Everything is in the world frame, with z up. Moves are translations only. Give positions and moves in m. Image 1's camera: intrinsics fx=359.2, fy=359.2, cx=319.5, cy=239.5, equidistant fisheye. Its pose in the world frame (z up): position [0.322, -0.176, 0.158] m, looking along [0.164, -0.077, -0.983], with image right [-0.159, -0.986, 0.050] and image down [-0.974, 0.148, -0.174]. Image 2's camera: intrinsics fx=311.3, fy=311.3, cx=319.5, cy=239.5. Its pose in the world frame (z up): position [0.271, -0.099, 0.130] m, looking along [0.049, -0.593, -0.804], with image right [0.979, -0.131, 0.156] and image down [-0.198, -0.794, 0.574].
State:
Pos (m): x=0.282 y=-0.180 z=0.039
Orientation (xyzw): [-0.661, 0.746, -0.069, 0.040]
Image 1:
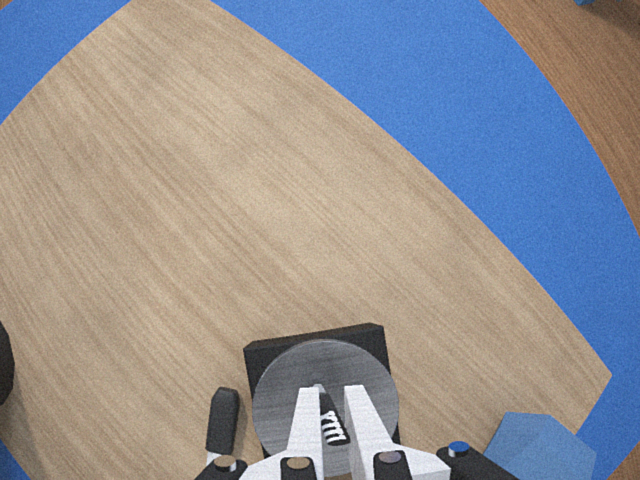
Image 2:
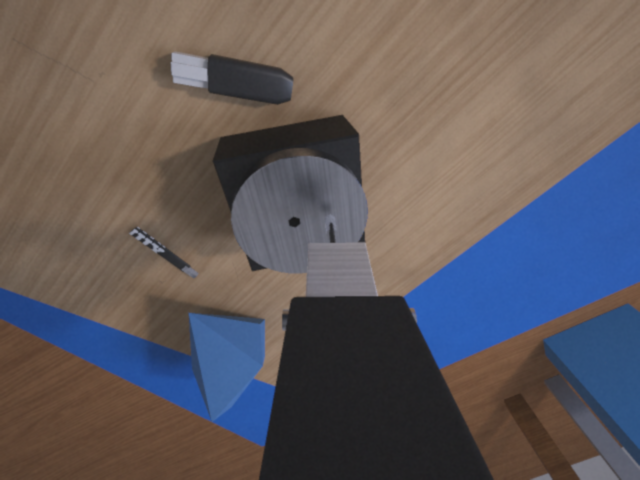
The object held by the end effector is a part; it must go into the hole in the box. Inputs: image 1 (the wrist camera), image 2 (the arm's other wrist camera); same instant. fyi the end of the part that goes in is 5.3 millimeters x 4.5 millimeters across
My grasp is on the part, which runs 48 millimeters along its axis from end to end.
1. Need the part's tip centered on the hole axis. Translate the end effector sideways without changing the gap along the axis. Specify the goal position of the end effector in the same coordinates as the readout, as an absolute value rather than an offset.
x=0.266 y=-0.181 z=0.039
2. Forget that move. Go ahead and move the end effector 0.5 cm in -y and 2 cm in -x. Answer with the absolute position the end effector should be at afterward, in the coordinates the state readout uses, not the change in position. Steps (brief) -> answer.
Now at x=0.282 y=-0.180 z=0.039
Move by x=-0.020 y=-0.005 z=0.000
x: 0.282 - 0.020 = 0.262
y: -0.180 - 0.005 = -0.185
z: 0.039 + 0.000 = 0.039
Answer: x=0.262 y=-0.185 z=0.039
